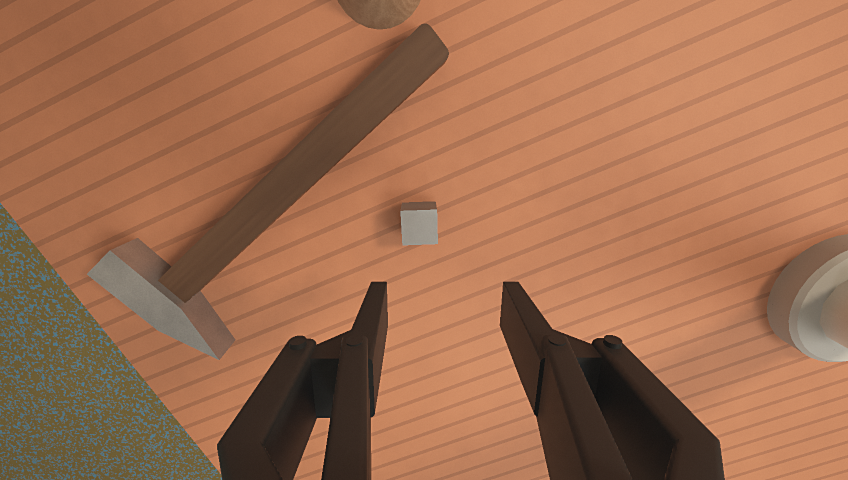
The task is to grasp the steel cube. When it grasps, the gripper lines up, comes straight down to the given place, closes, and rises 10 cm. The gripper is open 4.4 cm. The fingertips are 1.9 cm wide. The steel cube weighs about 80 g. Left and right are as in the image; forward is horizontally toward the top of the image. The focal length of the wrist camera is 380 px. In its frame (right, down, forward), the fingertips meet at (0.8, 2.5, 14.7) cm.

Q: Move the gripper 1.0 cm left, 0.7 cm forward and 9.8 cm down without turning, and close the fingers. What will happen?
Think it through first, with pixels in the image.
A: Open fingertips: (382, 218) and (453, 218)
Their height above the table: 1.1 cm
Way in: clear.
The fingers overlap it by 1.1 cm from their tips.
Width at the pads: 2.1 cm
Once gripped, the pads press on it head-on.
Weight: about 80 g
Center of mass: (419, 222), 0.4 cm horizontally from the middle of where it's gripped
The pads can hold that.
Answer: It's held firmly, and lifts cleanly.
